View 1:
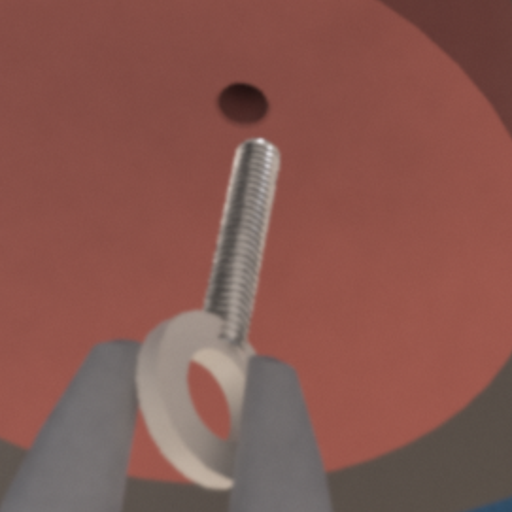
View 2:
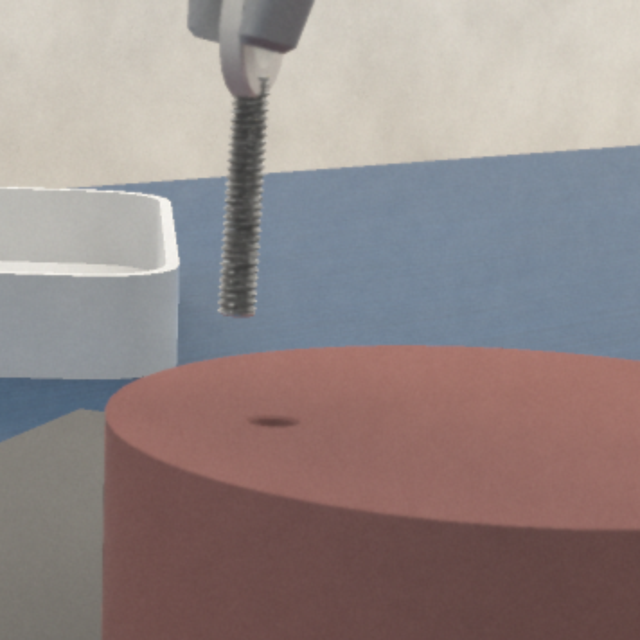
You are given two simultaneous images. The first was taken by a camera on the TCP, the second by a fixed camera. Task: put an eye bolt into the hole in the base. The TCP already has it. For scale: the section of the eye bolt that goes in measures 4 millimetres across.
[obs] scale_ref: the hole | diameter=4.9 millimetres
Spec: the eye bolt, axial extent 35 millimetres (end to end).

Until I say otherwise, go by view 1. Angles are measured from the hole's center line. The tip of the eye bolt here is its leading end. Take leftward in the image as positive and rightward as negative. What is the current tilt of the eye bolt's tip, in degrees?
-2°

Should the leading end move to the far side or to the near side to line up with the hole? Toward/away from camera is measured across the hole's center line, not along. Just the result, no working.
far side

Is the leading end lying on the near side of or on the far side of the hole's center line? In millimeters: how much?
near side, 4 mm

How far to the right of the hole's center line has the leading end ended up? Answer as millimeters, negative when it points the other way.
2

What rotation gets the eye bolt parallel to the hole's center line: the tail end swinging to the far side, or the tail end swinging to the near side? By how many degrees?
near side, 1 deg
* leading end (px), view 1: (258, 154)
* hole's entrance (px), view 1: (242, 105)
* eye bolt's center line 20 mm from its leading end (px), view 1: (225, 319)
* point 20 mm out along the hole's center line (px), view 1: (217, 249)
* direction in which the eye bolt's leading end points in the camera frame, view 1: [0.07, -0.78, 0.62]
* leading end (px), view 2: (236, 313)
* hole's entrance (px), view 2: (273, 420)
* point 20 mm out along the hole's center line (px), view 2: (281, 225)
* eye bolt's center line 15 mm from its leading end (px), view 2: (246, 164)
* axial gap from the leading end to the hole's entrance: 11 mm
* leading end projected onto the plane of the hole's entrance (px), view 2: (233, 418)
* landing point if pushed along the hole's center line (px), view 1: (270, 80)
